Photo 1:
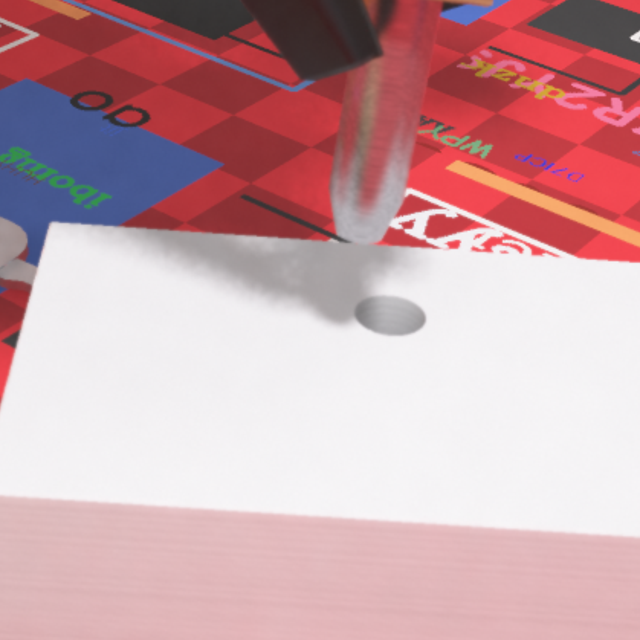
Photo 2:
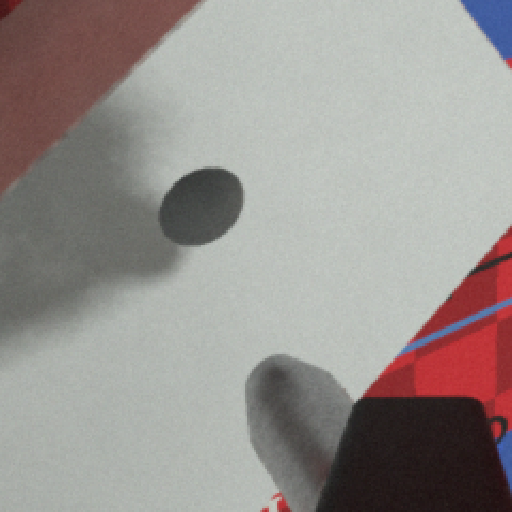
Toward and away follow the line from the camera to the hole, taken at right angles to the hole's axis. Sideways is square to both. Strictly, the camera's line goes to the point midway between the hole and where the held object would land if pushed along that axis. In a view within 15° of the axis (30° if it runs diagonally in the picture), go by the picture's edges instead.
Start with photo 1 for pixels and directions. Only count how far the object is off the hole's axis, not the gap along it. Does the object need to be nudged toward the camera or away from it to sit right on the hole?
Away from it
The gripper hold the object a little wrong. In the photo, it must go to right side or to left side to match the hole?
Right side
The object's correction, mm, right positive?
6.3 mm
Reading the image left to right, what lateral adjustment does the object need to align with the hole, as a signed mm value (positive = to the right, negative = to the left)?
+6.3 mm
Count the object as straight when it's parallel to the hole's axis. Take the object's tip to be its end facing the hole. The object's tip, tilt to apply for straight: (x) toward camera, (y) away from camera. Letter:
y
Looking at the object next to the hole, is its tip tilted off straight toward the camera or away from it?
Its tip is tilted off toward the camera.
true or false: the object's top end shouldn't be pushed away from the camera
true
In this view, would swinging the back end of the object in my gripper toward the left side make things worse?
No
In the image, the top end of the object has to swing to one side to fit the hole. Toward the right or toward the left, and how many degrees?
Toward the left, 4°
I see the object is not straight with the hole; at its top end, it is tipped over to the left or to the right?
It is tipped to the right.
